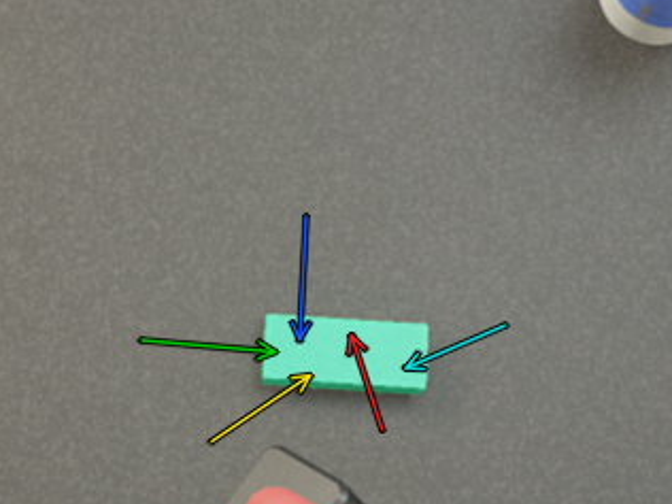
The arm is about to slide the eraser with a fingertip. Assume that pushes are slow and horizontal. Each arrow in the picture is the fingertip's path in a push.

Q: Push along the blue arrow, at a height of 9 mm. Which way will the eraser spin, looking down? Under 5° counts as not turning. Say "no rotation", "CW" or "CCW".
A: CCW
